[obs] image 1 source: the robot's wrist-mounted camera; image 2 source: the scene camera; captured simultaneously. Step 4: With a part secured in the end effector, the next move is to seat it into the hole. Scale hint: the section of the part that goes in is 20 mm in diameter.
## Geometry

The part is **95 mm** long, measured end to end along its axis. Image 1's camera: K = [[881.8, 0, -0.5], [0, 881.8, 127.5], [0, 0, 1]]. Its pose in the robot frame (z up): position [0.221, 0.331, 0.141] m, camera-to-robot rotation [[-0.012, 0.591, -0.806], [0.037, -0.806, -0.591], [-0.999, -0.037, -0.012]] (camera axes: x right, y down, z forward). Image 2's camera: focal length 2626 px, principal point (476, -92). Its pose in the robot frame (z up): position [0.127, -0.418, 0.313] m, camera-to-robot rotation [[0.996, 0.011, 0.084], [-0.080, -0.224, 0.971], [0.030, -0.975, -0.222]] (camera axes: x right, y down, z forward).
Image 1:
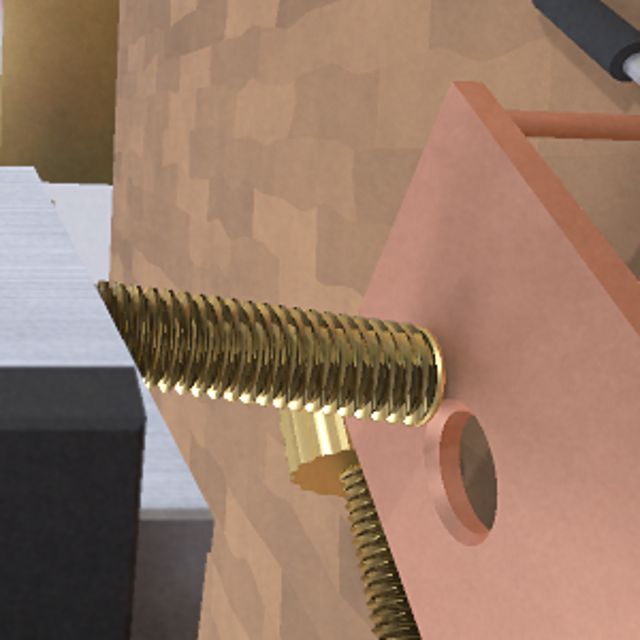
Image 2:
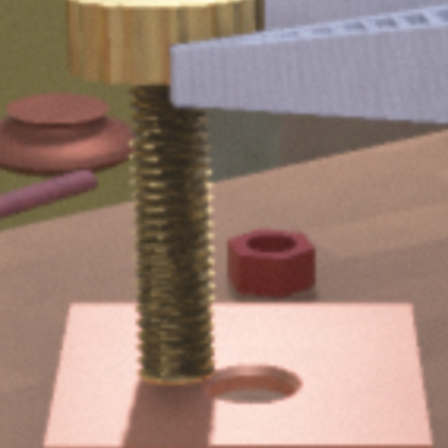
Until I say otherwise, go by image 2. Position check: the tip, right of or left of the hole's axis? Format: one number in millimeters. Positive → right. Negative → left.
-18.4
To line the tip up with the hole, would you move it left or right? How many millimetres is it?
18.4 mm right
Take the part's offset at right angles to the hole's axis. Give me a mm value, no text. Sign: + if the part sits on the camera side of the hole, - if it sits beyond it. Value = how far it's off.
-3.6
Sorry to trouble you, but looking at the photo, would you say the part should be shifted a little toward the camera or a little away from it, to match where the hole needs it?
toward
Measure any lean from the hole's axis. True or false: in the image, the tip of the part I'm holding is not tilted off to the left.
True
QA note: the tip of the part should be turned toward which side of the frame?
Left
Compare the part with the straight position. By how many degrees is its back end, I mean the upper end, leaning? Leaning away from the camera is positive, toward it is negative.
+7°
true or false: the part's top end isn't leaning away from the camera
false
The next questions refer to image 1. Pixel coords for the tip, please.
(419, 375)
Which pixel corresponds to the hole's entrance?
(457, 470)
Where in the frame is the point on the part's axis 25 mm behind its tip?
(295, 358)
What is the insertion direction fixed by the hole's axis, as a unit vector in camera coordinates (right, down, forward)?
[1.00, 0.04, 0.01]
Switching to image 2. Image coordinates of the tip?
(176, 374)
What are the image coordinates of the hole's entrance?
(251, 383)
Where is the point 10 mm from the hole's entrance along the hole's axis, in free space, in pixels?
(252, 345)
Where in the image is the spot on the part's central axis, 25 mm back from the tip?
(173, 275)
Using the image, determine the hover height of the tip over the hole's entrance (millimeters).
1.2
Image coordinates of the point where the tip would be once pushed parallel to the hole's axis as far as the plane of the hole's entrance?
(176, 378)
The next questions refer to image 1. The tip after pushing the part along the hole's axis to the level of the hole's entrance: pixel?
(425, 375)
